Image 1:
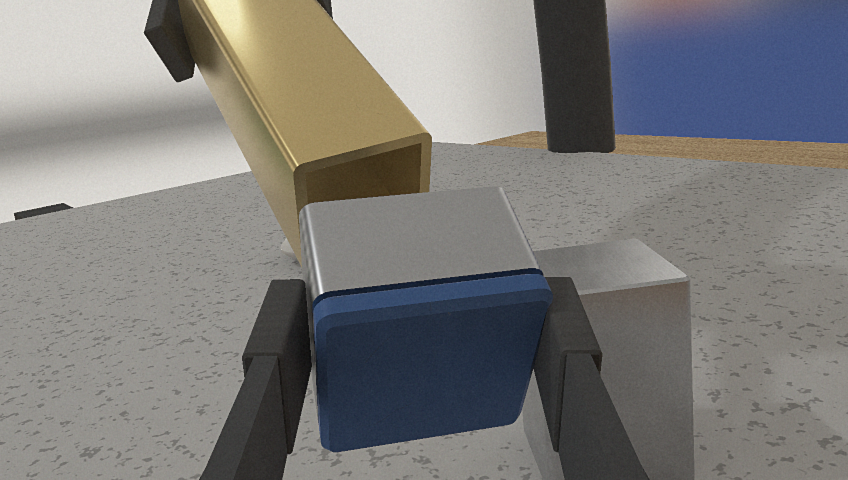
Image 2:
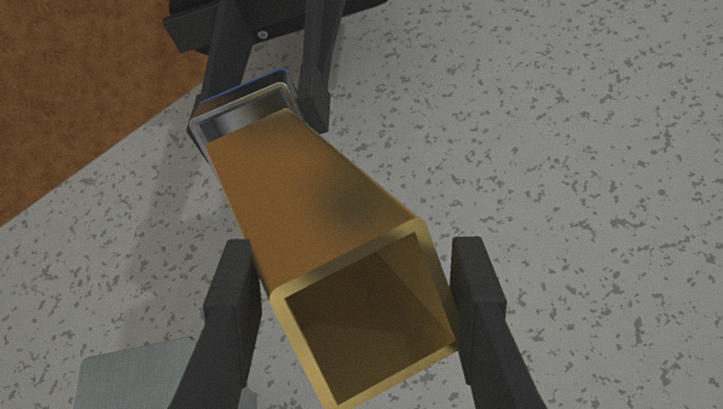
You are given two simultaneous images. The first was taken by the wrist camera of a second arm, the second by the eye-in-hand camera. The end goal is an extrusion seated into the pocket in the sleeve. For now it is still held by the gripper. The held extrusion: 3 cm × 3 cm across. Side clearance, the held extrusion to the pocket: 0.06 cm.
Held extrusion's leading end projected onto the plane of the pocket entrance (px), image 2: [268, 146]
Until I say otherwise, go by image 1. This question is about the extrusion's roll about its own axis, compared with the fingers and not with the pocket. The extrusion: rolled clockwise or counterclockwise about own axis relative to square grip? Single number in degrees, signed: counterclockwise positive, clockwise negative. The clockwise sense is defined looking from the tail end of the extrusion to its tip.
20.7
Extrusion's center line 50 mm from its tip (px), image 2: [301, 216]
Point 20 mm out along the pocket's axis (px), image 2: [255, 166]
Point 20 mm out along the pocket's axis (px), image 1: [381, 200]
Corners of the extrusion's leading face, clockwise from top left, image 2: [203, 145], [289, 105], [323, 185], [243, 223]
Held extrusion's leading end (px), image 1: [366, 205]
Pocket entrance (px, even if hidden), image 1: [400, 267]
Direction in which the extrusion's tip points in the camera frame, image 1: [0.44, 0.61, -0.65]
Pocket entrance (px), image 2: [258, 147]
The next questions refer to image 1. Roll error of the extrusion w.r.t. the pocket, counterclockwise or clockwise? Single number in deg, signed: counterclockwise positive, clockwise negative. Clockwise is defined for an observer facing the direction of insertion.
-1.6
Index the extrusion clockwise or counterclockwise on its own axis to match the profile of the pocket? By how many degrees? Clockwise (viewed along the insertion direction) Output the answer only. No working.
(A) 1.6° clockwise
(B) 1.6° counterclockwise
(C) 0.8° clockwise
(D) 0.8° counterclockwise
B
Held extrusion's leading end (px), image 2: [265, 165]
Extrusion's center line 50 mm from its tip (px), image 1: [289, 89]
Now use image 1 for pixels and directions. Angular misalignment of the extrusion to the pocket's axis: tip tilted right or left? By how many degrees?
Right, 13.6°
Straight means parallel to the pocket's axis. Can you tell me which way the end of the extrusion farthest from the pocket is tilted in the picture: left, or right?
Left
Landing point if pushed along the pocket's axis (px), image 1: [383, 273]
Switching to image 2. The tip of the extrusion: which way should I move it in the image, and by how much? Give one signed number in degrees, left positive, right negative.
-12.1°
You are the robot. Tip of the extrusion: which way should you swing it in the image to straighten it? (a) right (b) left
a
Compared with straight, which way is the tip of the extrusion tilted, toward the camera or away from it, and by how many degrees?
Away from the camera, 6.4°
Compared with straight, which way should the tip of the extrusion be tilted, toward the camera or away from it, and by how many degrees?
Toward the camera, 6.4°
